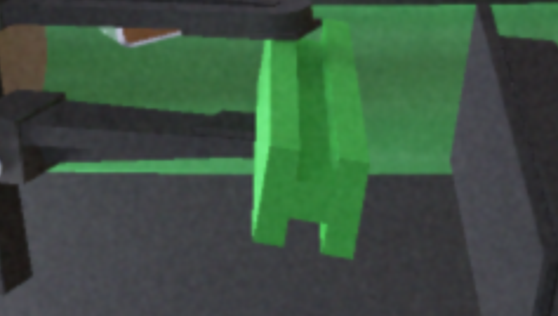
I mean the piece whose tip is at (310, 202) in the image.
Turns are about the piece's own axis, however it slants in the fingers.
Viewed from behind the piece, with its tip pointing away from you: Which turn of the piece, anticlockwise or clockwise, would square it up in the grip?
clockwise
